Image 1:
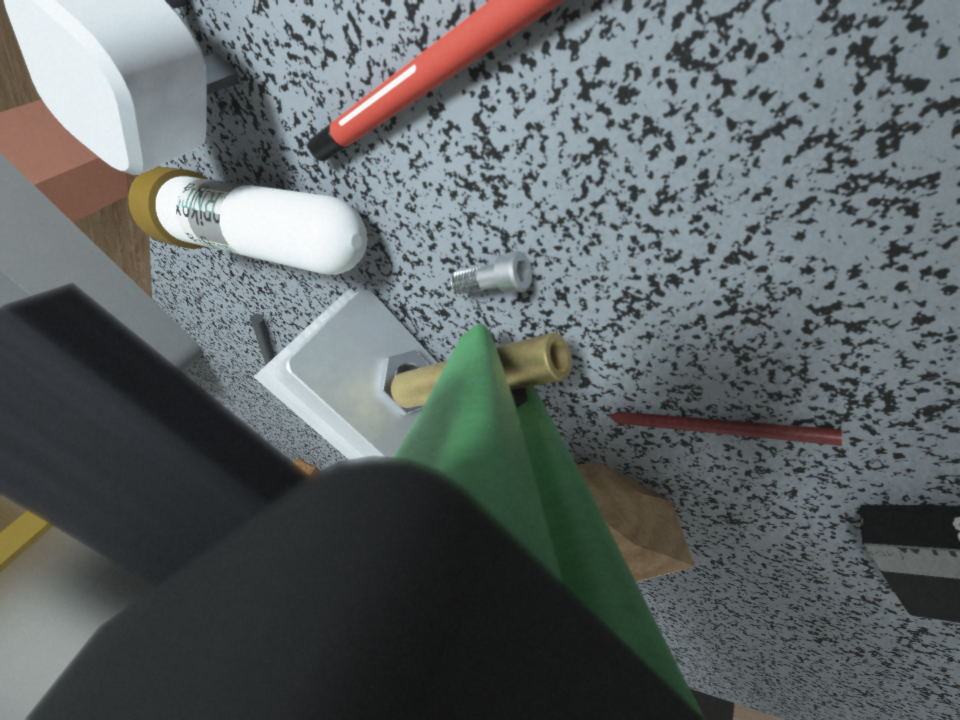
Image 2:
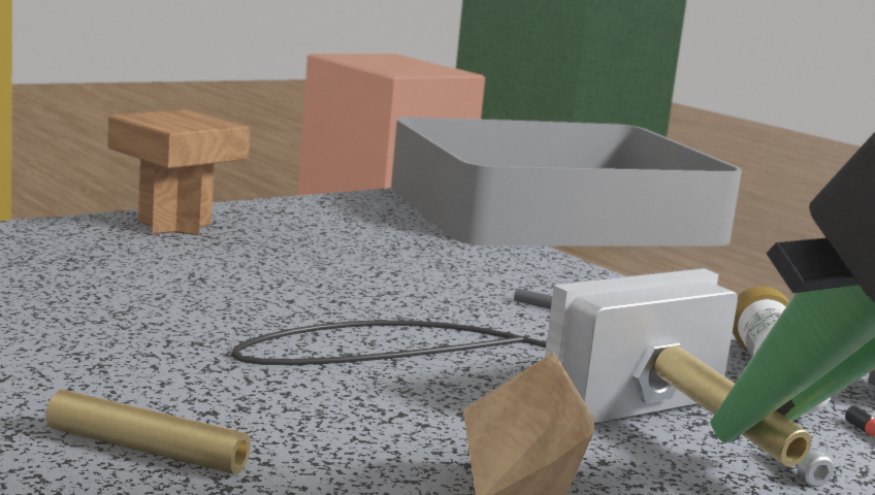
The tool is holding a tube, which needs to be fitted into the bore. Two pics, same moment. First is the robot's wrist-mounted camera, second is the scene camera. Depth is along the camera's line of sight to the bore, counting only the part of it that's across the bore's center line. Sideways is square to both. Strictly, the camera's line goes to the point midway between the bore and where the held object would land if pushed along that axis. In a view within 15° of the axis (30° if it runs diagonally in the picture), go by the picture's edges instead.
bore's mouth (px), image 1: [411, 381]
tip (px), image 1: [405, 390]
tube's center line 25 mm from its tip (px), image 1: [447, 380]
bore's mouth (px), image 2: [663, 373]
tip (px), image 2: [669, 362]
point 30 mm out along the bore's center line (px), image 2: [716, 401]
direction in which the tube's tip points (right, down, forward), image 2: [-0.46, -0.34, 0.82]
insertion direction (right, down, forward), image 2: [-0.54, -0.27, 0.80]
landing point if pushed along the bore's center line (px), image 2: [666, 360]
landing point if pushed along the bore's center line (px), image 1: [403, 390]
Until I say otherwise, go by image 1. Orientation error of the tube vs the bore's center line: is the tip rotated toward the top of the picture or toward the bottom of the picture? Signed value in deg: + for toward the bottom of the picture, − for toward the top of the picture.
-3
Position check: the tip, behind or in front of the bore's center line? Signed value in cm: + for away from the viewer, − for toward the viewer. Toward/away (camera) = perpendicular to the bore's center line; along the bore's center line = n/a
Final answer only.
-0.52
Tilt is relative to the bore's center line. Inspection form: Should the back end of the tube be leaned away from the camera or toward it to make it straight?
The back end should be leaned 6° toward the camera.
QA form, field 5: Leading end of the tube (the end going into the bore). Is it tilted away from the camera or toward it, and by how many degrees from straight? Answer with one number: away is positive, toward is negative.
-6°
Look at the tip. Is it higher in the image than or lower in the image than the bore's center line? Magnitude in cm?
0.29 cm lower
